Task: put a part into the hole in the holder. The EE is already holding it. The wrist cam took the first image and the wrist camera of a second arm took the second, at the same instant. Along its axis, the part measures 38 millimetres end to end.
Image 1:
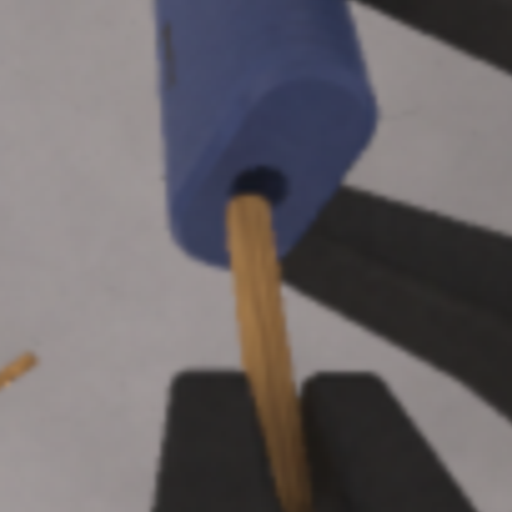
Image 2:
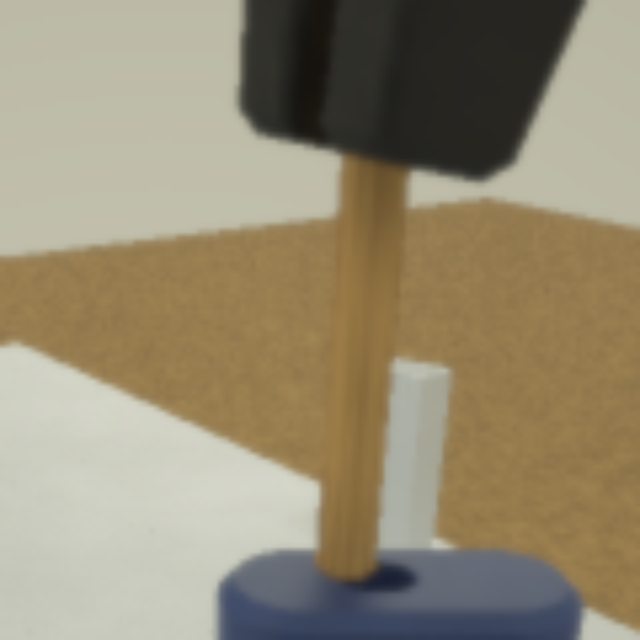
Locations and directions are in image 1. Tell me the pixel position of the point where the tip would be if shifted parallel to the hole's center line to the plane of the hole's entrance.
(246, 207)

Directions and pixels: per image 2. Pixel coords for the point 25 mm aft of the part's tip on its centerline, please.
(374, 177)

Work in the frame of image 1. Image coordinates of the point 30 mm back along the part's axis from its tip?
(277, 443)

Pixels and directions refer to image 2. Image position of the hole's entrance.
(377, 576)

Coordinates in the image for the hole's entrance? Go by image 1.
(259, 190)

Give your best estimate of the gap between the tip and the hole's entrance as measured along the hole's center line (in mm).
0 mm

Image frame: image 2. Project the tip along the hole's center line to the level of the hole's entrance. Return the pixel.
(344, 576)

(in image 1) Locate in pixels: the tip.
(246, 208)

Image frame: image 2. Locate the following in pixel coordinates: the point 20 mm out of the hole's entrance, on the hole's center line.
(404, 269)

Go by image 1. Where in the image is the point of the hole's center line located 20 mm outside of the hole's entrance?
(281, 336)

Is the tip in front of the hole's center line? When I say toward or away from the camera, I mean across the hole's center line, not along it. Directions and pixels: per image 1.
no

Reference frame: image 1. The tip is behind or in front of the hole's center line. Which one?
behind

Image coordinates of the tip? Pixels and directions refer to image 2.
(344, 573)

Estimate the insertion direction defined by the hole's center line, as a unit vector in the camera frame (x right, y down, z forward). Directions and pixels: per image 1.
[0.01, -0.70, 0.71]

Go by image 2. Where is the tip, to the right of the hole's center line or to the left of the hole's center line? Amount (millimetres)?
left, 2 mm

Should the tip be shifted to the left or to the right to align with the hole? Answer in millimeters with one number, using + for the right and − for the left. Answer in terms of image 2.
2
